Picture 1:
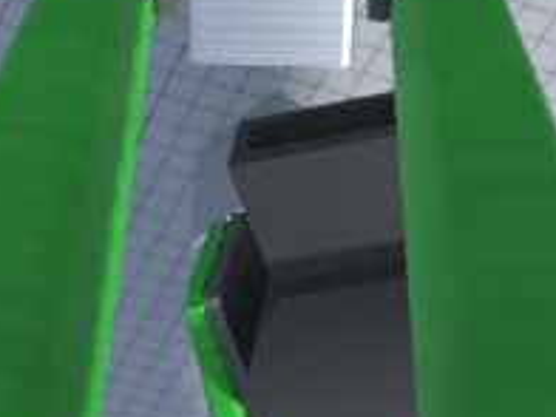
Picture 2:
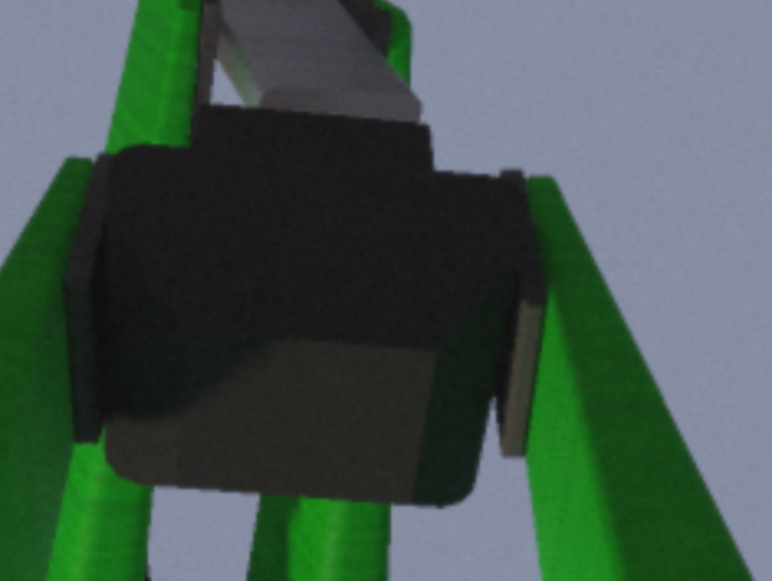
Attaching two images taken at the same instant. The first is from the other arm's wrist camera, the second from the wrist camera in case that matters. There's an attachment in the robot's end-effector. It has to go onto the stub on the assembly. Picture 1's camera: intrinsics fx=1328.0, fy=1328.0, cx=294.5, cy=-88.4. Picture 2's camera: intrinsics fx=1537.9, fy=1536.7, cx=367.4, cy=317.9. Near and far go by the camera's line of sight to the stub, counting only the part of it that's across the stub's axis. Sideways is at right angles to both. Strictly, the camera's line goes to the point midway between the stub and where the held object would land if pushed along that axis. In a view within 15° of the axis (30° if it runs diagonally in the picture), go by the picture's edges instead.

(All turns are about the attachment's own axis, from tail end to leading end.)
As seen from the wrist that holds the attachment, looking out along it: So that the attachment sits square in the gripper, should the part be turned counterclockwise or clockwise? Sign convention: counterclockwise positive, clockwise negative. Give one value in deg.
3
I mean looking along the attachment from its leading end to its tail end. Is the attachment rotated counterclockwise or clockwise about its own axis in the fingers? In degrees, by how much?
Counterclockwise, 3°
